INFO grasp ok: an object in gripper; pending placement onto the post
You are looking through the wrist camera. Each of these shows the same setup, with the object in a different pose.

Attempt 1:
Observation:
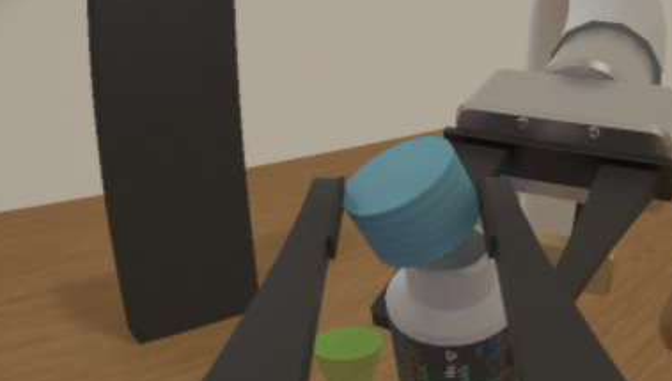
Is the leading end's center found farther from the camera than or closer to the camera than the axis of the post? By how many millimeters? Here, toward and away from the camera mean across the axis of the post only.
Closer, 1 mm
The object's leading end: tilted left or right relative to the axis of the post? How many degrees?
Right, 21.3°
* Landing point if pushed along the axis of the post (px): (429, 250)

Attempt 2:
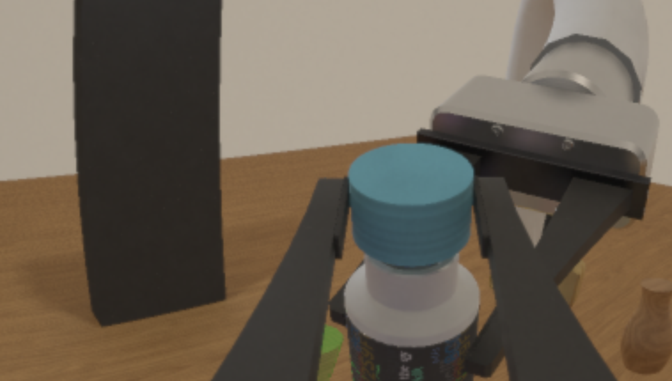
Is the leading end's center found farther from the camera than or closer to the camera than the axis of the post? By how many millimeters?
0 mm
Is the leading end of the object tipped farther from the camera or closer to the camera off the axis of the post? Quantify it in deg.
0.0°
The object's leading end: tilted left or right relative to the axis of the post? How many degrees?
0.0°
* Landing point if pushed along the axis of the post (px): (411, 246)

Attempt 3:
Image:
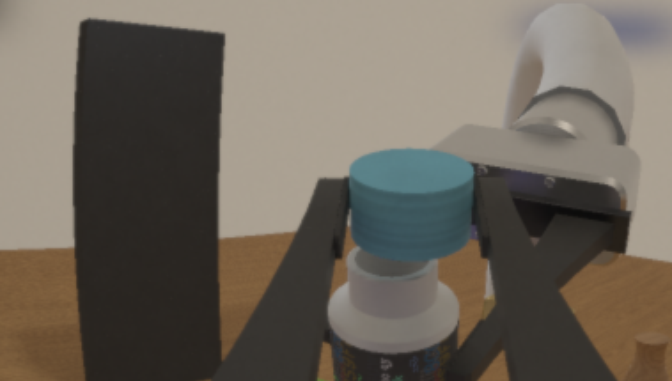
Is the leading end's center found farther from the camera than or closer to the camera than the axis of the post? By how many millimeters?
Closer, 9 mm
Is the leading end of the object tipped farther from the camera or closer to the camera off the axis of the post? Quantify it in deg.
Closer, 0.5°
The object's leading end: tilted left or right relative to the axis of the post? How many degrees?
Left, 1.3°
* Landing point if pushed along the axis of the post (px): (410, 271)

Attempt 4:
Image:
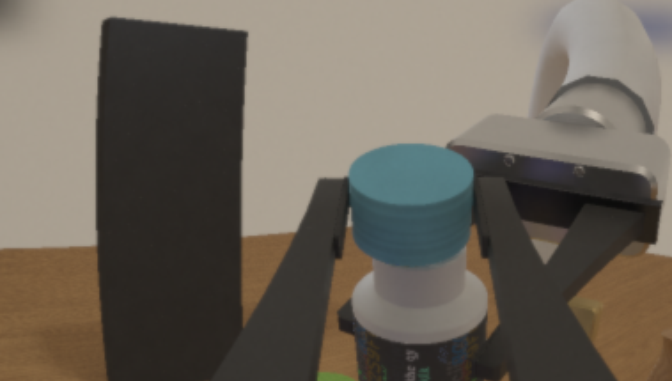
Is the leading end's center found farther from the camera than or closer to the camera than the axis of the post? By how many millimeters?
Closer, 2 mm
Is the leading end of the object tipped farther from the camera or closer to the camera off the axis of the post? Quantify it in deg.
Farther, 7.7°
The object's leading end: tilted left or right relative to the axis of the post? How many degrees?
Left, 0.7°
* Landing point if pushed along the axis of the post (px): (411, 248)

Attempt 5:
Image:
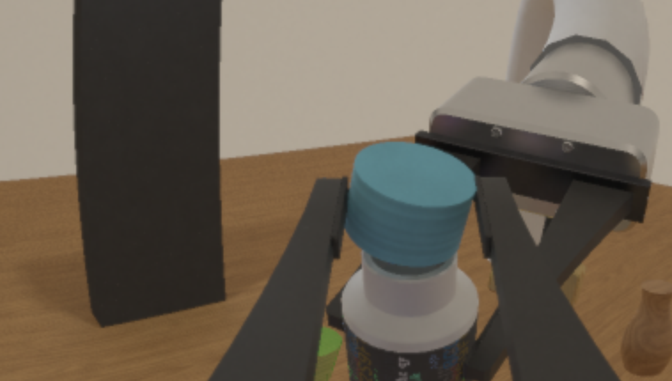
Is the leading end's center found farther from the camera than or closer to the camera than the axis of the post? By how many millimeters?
Farther, 2 mm
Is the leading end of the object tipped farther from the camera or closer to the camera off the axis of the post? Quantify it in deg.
0.0°
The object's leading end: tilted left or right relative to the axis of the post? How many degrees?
Left, 11.6°
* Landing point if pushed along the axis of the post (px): (402, 246)

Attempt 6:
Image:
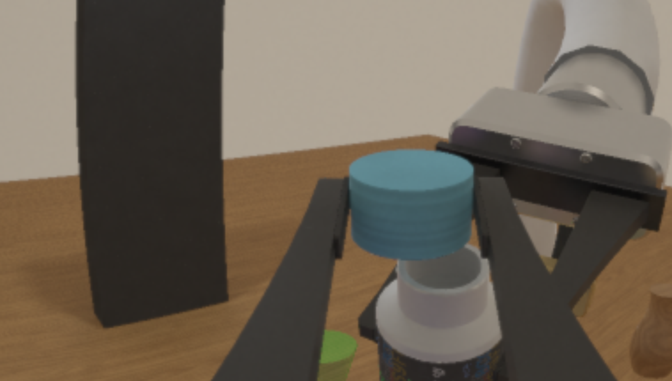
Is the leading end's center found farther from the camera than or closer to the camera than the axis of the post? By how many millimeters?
Closer, 3 mm
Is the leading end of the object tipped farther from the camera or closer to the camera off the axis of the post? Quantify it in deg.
Closer, 10.2°
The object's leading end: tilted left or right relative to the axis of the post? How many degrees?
0.0°
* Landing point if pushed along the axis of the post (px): (411, 269)

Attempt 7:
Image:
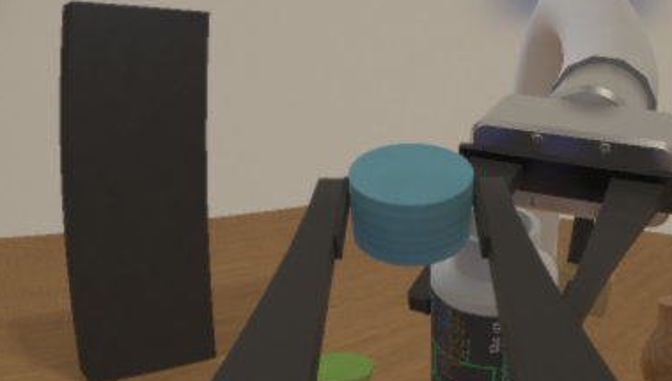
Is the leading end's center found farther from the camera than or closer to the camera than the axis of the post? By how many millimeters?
Closer, 15 mm
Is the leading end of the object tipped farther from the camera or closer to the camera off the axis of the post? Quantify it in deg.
Farther, 5.4°
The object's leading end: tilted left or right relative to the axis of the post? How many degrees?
Left, 1.0°
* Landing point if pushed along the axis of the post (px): (411, 247)

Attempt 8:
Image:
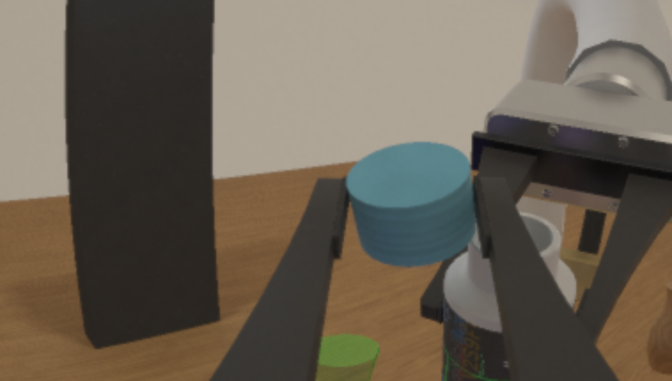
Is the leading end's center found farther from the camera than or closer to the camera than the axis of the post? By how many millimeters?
Closer, 6 mm
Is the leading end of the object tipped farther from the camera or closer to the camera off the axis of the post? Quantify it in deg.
Farther, 3.8°
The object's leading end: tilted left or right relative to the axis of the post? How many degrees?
Right, 7.2°
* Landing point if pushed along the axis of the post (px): (417, 242)
